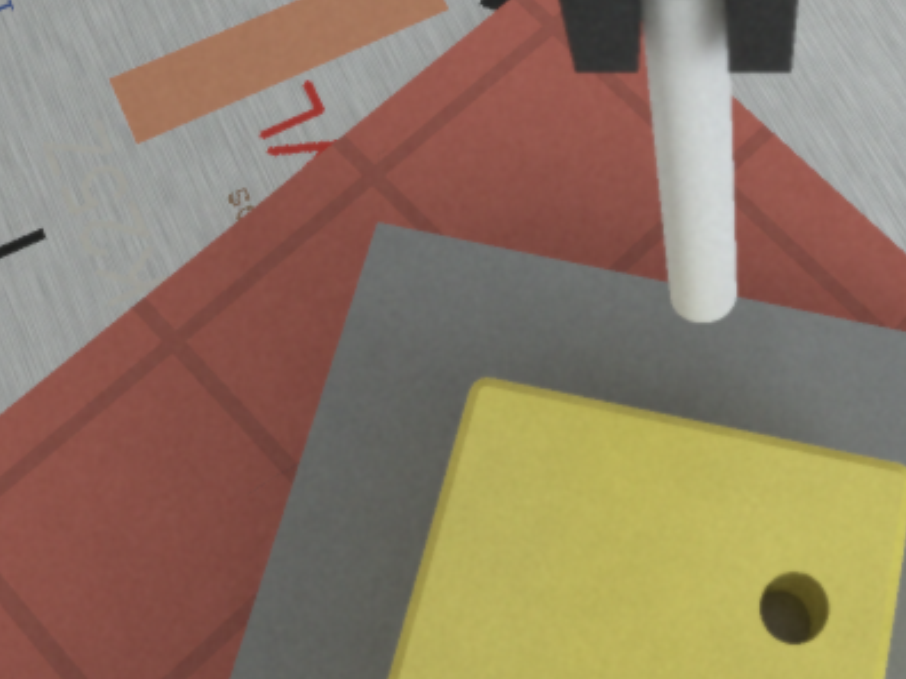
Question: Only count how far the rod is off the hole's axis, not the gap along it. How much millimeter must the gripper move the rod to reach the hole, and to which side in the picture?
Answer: 15.2 mm to the right
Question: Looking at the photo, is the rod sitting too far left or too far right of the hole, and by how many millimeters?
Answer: Too far left, 15.2 mm
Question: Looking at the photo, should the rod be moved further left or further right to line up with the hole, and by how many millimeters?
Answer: Further right, 15.2 mm
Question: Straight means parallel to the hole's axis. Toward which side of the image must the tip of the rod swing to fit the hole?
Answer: Left
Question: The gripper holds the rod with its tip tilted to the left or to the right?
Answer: The tip is tilted to the right.
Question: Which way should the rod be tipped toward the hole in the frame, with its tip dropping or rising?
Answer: rising
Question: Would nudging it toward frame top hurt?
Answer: Yes
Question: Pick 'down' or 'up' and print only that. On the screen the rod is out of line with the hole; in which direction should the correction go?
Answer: down
